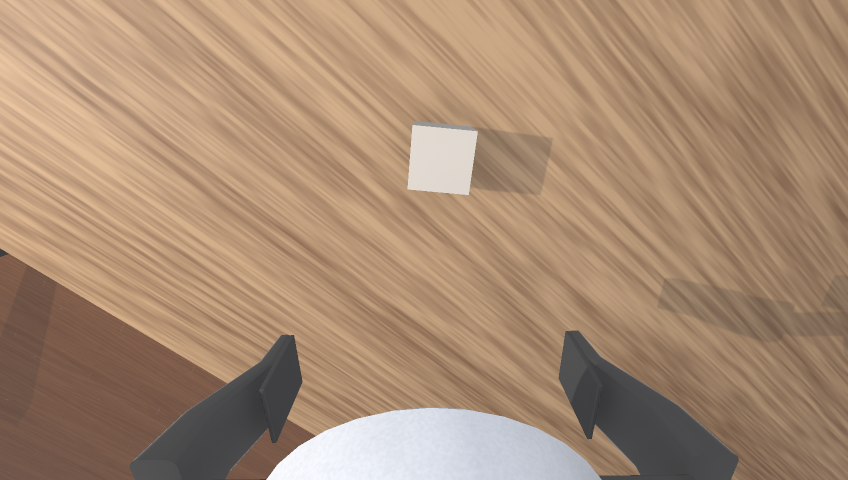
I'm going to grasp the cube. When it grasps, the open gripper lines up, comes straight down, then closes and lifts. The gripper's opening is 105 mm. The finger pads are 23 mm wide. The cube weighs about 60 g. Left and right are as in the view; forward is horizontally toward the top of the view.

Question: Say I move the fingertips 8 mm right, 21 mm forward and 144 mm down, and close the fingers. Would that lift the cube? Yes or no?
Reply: No
